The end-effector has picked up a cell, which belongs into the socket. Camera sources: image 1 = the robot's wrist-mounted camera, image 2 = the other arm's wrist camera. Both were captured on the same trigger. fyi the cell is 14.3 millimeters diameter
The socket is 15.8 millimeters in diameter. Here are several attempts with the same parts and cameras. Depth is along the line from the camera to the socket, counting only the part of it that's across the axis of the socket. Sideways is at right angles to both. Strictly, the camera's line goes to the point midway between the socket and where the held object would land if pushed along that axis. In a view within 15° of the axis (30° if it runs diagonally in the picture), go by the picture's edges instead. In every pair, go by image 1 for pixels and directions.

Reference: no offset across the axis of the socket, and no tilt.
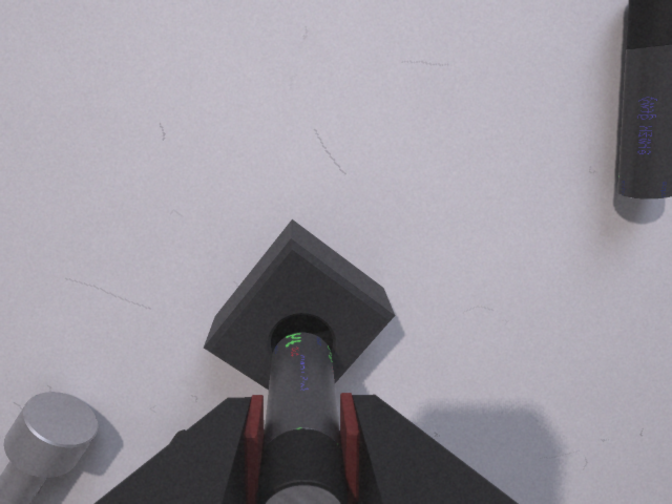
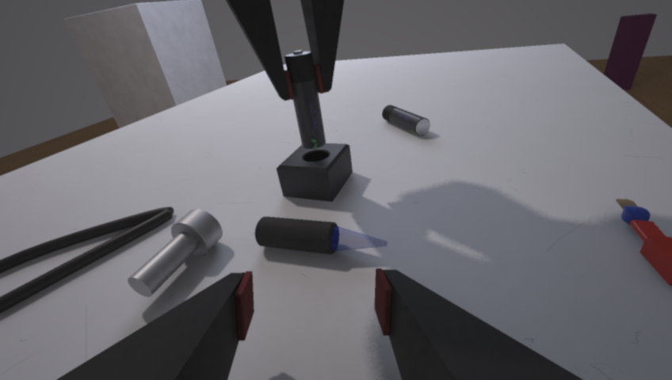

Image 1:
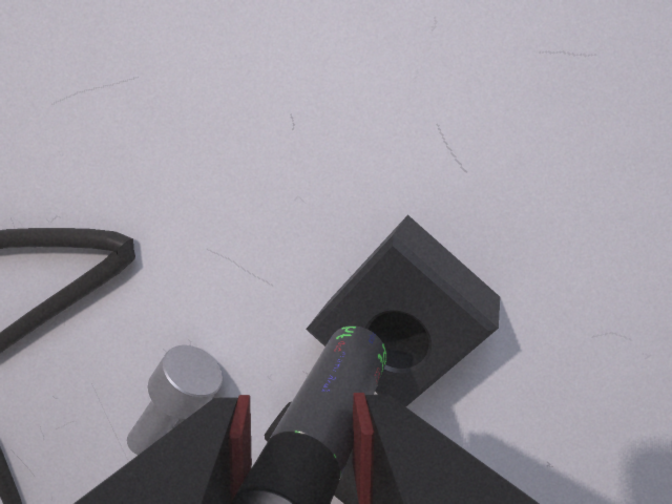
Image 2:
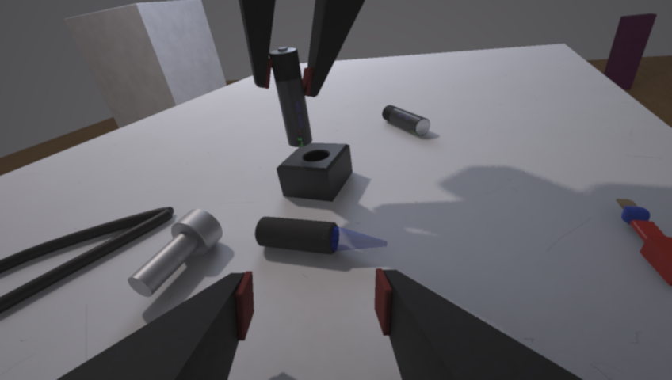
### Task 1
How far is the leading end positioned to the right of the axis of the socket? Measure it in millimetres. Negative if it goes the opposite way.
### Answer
-7
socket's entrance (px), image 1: x=396, y=342
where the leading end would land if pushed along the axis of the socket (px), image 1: x=368, y=332
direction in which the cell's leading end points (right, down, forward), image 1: [0.30, -0.37, 0.88]
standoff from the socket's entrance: 10 mm

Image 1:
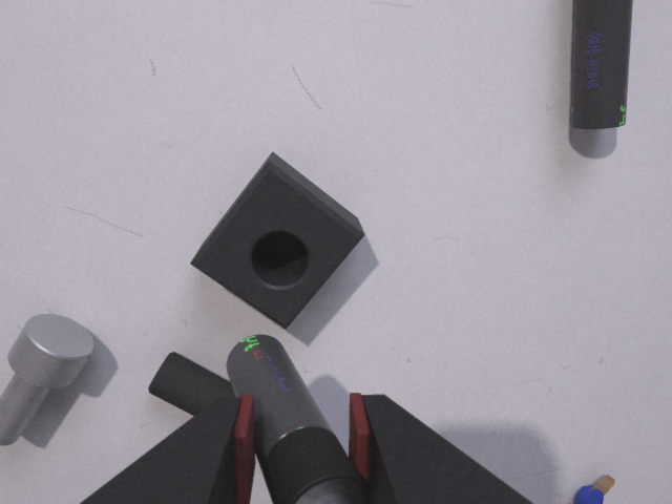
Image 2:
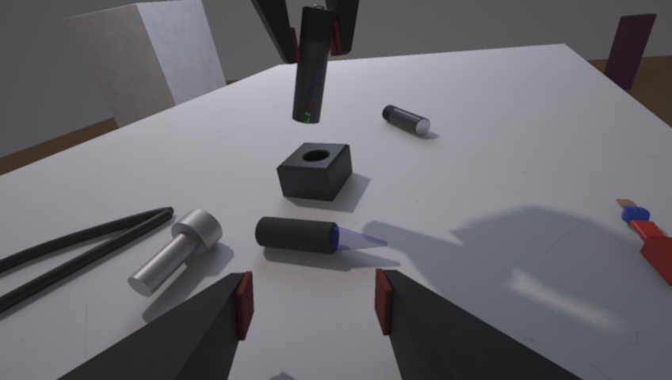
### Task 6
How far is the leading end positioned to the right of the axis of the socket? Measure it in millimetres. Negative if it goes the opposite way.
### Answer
-2
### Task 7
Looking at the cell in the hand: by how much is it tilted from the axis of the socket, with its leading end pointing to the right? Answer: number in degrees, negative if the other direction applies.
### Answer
-17
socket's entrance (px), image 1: x=279, y=260
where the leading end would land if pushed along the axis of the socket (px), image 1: x=264, y=313
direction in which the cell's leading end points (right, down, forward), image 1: [-0.35, -0.29, 0.89]
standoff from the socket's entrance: 28 mm

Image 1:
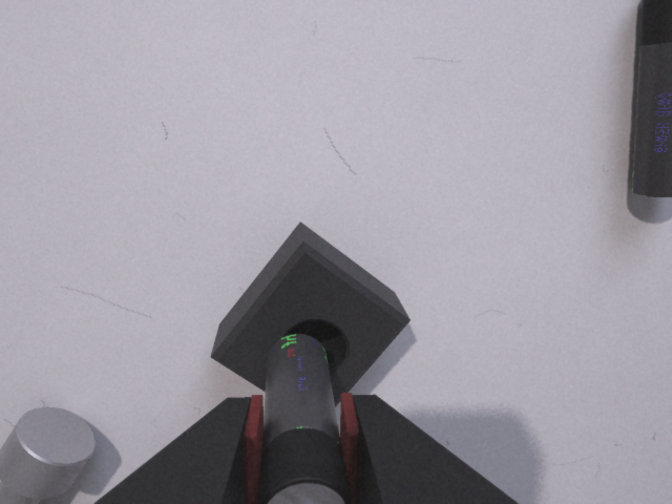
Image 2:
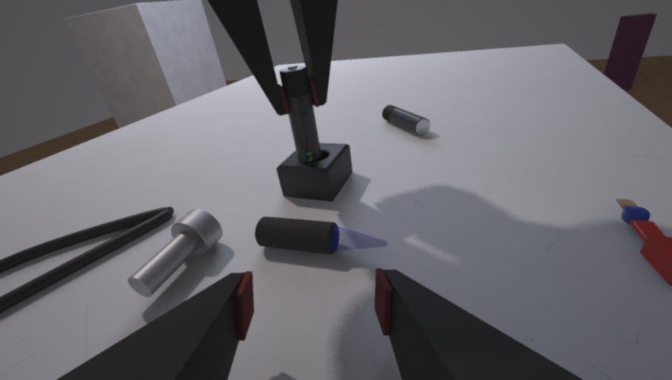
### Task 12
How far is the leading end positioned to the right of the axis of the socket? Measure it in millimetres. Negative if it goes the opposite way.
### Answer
-4
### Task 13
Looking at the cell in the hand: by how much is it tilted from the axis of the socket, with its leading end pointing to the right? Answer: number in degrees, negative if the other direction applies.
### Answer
0
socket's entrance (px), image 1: x=314, y=352
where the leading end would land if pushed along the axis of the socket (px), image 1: x=297, y=358
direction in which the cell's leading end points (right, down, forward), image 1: [-0.09, -0.28, 0.95]
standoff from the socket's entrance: 1 mm

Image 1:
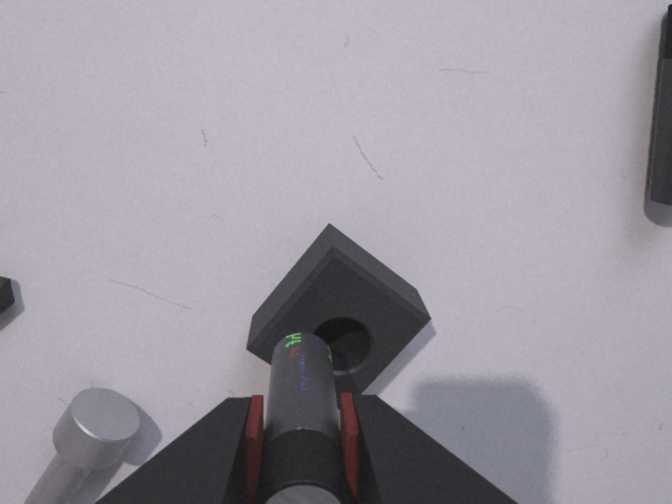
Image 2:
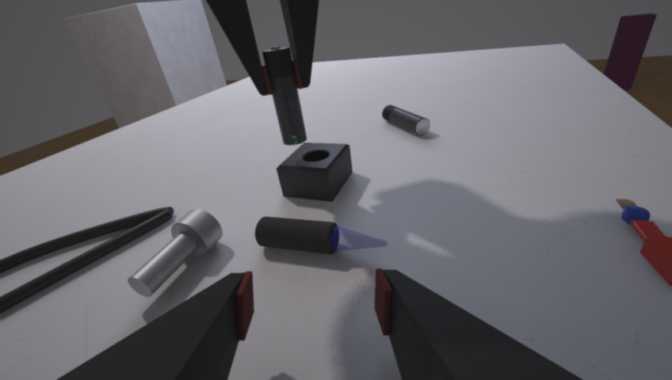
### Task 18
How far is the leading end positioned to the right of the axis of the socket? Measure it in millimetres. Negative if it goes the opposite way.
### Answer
-10
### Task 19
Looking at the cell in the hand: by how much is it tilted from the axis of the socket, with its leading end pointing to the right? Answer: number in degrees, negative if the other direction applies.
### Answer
0
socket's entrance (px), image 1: x=341, y=346
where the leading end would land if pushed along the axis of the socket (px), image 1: x=302, y=337
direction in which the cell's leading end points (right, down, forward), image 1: [-0.06, -0.30, 0.95]
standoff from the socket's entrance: 11 mm
